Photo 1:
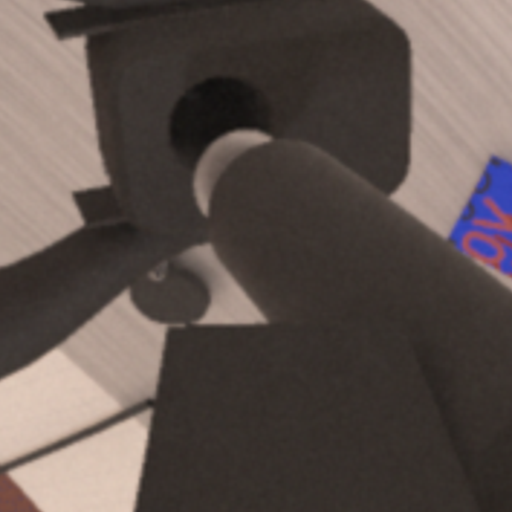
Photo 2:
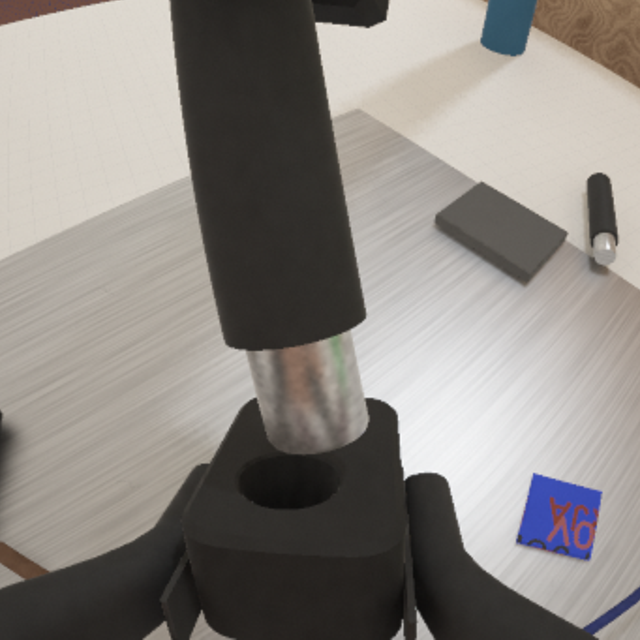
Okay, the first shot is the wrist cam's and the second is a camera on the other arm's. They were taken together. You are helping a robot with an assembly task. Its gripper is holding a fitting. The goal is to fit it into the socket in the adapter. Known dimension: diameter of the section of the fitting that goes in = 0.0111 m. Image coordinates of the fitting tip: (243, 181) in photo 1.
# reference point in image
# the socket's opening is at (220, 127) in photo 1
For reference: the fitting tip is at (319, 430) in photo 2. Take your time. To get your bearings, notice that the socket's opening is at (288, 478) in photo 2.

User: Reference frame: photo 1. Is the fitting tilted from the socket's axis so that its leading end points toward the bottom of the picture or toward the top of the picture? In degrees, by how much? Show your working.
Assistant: Leading end at (243, 181)
50 mm back along its center line: (462, 396)
If it were straight, that would be at (427, 508)
The difference has a component of 112.6 px toward the top of the picture
At about 12.61 px/mm, that's 112.6 / 12.61 = 8.9 mm
Its tail end leans asin(8.9 / 50) = 10° that way, so its leading end points toward the bottom of the picture
=> Down, 10 degrees
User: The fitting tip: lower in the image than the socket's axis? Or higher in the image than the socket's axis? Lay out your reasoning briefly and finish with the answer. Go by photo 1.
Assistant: Leading end at (243, 181), socket at (220, 127)
Gap along the axis ≈ 6.2 mm
Pushed straight in, it lands at (227, 156)
Its miss has a component of 28.6 px toward the bottom of the picture
Scale that way ≈ 8.46 px/mm
Offset = 28.6 / 8.46 = 3.4 mm
=> Lower
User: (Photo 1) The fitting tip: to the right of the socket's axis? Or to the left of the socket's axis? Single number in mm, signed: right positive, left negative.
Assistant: 1.3
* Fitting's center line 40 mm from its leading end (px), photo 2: (247, 56)
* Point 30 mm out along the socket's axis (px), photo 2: (275, 210)
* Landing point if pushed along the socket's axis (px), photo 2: (321, 477)
